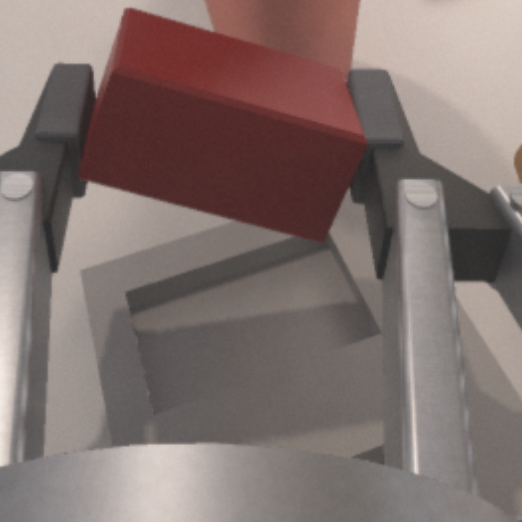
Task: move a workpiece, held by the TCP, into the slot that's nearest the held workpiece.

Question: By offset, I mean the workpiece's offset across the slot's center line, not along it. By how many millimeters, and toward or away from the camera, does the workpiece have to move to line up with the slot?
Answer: 3 mm toward the camera.

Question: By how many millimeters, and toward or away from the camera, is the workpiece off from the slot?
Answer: 3 mm away from the camera.

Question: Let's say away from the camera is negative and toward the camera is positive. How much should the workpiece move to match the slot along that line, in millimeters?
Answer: +3 mm

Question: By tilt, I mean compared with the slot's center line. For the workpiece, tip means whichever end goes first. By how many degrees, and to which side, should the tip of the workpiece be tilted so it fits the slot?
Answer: 26° to the right

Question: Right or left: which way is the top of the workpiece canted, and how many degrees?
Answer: Right, 26 degrees

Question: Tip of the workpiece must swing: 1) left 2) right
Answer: 2

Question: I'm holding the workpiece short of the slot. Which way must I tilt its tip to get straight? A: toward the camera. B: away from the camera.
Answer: B

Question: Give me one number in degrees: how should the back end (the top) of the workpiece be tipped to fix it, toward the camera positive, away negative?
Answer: +10°

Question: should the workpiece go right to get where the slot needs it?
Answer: yes

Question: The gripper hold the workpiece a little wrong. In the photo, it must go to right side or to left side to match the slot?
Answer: Right side

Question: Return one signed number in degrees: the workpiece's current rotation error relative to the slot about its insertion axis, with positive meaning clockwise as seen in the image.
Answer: 17

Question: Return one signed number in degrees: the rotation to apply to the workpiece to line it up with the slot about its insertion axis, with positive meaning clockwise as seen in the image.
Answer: -17

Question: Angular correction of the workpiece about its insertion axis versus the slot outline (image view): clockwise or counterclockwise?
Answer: counterclockwise
